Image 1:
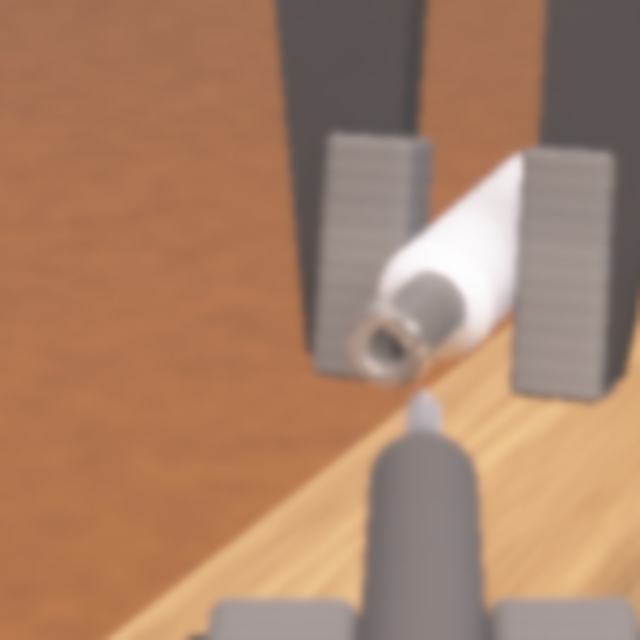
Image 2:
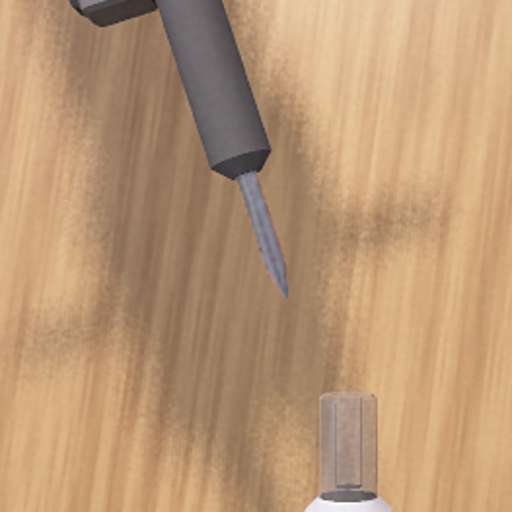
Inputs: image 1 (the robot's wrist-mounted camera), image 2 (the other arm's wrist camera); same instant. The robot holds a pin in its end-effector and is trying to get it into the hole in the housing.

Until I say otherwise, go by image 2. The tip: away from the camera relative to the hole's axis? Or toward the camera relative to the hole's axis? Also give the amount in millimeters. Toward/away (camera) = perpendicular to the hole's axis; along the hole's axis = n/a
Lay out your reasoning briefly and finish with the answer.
Image 2: tip at (286, 298), hole at (348, 394)
Image 1: tip at (423, 393), hole at (384, 350)
Let g be the gap along the axis, d the offset away from image 2's camera, and s the offset to the right in image 2
s ≈ -6.4 mm
In image 2 it looks 10.0 mm out along the axis: 1.0 g + 0.1 d = 10.0
In image 1 it looks 3.9 mm across the axis (down is positive): 0.72 d - 0.69 s = 3.9
Solving: g = 10.1 mm, d = -0.7 mm
So: Toward, 0.7 mm

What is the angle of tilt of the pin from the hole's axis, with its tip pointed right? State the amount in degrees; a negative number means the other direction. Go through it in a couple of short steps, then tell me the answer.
Tip at (286, 298)
30 mm back along its center line: (199, 31)
If it were straight, that would be at (286, 17)
The difference has a component of 88.0 px left
At about 9.44 px/mm, that's 88.0 / 9.44 = 9.3 mm
Its tail end leans asin(9.3 / 30) = 18° that way, so its tip points right
So: +18

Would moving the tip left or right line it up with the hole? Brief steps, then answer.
Tip at (286, 298), hole at (348, 394)
Gap along the axis ≈ 10.1 mm
Pushed straight in, it lands at (287, 395)
Its miss has a component of 61.1 px left
Scale that way ≈ 9.56 px/mm
Offset = 61.1 / 9.56 = 6.4 mm
So: Right

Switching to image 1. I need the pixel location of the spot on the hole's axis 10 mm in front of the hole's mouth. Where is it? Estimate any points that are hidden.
(335, 396)

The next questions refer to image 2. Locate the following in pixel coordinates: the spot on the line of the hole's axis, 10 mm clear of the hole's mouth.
(347, 299)

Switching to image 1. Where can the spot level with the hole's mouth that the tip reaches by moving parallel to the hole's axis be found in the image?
(467, 346)

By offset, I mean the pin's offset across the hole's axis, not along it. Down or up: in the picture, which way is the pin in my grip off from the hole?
up

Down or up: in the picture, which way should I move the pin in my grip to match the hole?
down
